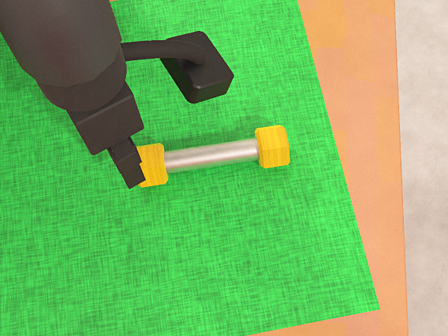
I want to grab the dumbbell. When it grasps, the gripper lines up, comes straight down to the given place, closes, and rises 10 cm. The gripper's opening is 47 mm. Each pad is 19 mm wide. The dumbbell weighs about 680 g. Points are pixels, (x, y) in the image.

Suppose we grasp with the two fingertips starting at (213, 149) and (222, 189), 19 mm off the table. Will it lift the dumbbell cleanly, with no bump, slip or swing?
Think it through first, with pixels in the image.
Way in: a finger hits the dumbbell at (204, 146).
Answer: No.
